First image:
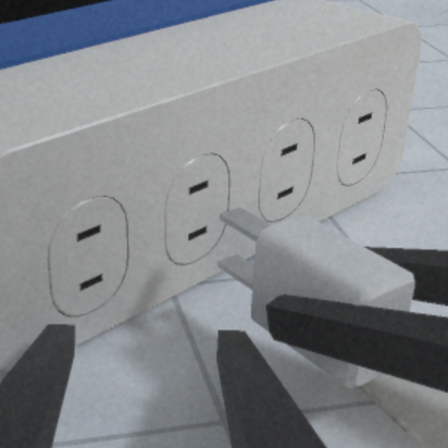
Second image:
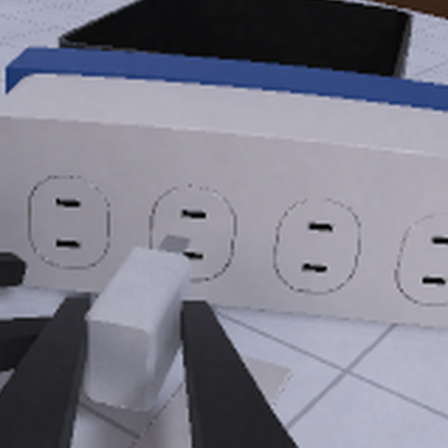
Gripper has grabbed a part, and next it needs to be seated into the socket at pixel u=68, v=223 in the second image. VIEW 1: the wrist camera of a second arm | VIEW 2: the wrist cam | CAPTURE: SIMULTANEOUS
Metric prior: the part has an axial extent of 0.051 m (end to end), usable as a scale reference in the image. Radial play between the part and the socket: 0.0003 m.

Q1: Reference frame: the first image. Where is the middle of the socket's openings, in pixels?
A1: [90, 258]
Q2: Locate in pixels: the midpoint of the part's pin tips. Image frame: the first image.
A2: [227, 236]
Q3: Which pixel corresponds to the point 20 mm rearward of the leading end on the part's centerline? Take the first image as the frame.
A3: [283, 271]
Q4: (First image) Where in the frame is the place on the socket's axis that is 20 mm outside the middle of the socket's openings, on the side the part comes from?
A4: [150, 292]
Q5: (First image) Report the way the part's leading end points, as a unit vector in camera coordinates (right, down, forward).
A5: [-0.59, -0.46, 0.67]
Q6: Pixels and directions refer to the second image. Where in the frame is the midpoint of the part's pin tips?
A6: [177, 259]
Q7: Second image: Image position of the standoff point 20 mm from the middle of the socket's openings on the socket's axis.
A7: [51, 257]
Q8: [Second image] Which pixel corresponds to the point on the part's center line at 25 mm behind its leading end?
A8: [150, 306]
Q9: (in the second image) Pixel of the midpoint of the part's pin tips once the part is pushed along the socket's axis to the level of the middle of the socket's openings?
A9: [181, 238]
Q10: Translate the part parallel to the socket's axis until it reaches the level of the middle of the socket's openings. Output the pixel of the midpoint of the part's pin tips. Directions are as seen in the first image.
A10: [190, 218]
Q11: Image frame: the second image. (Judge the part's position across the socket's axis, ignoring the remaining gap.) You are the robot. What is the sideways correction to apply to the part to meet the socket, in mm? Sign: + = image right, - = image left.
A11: -31.2 mm
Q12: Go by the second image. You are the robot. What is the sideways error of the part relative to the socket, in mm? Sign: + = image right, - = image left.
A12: +31.2 mm
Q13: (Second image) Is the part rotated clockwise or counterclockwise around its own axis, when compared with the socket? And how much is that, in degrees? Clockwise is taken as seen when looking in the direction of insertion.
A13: 0 deg
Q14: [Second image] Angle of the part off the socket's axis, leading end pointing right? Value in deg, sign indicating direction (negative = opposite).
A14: 8
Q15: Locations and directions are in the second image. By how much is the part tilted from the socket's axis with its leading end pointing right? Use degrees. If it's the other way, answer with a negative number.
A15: 8
